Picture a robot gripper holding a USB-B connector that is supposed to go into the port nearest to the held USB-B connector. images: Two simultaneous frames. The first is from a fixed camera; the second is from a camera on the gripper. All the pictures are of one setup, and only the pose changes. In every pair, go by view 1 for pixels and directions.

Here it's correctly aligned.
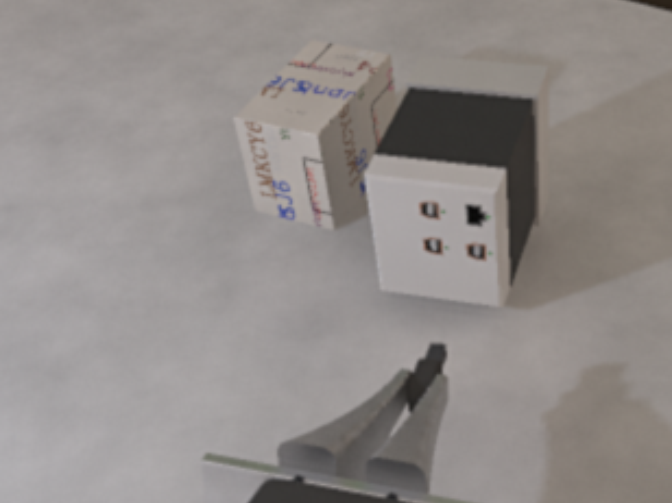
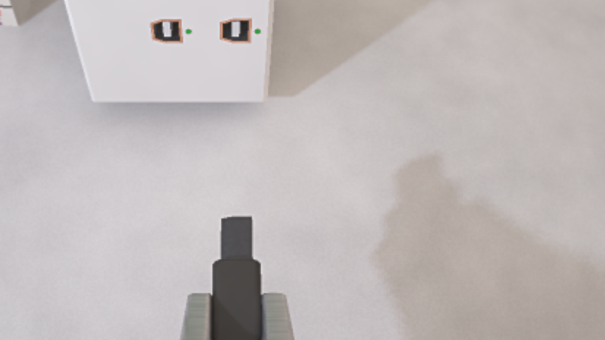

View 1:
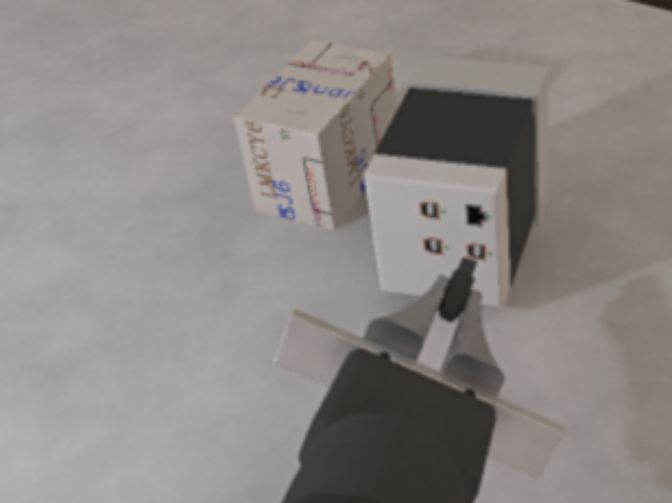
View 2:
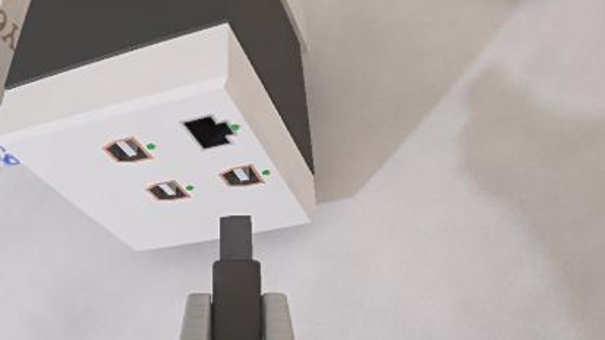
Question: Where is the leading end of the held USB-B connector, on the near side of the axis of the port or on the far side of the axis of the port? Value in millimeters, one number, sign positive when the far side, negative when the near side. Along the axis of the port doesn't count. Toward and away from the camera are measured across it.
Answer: -5.5
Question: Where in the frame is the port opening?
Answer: [476, 251]
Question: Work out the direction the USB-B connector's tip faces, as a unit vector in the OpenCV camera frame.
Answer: [0.27, -0.67, 0.69]
